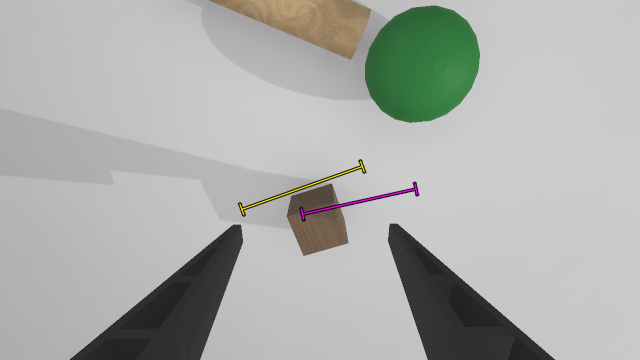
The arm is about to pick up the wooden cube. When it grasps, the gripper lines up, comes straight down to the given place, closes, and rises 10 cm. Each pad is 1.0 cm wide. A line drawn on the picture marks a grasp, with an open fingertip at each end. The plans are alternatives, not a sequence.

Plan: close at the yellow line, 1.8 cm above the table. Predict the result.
The fingers miss it, and close on air.

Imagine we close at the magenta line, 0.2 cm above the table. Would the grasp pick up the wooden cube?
No

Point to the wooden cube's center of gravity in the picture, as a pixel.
(318, 218)
